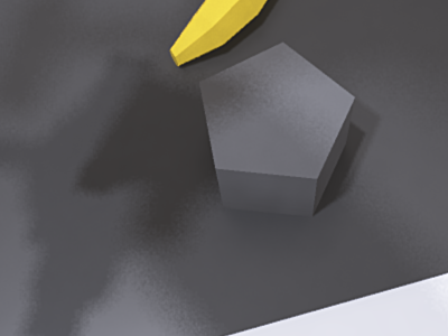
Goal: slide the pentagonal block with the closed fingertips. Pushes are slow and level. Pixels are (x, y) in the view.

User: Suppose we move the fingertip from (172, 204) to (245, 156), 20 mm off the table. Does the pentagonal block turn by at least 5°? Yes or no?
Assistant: No
